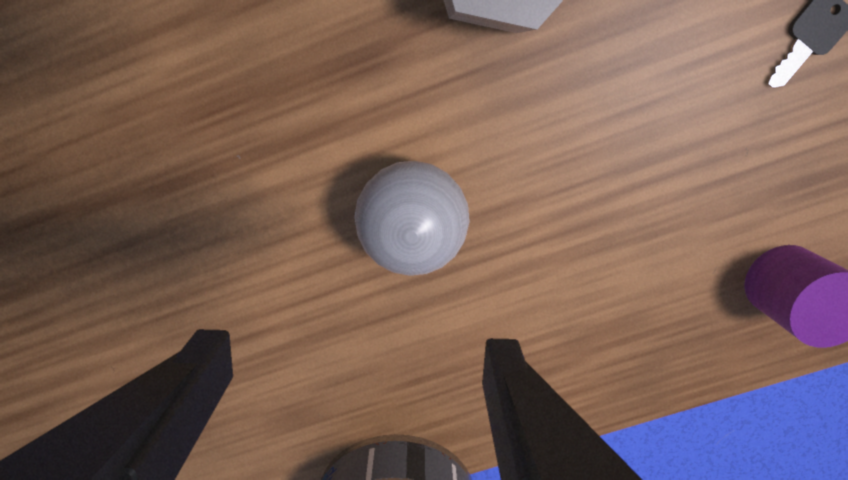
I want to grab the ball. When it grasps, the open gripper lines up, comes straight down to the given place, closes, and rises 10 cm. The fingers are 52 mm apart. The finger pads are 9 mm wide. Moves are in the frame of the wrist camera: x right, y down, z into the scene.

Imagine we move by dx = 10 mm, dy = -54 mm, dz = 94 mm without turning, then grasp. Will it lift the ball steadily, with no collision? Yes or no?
No

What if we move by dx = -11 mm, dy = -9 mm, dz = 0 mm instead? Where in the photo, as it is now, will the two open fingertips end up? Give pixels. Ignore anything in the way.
(177, 308) and (429, 316)

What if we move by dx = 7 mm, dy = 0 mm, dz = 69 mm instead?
(326, 310) and (481, 315)

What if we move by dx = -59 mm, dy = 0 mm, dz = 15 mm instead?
(3, 341) and (228, 347)

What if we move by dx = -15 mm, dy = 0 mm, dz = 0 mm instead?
(158, 355) and (410, 362)

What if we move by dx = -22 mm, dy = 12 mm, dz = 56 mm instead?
(226, 355) and (393, 360)

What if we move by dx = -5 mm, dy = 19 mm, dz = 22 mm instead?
(242, 410) and (452, 416)

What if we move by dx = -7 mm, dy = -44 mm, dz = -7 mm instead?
(180, 134) and (450, 144)

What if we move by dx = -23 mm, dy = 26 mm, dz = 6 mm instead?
(138, 466) and (377, 472)
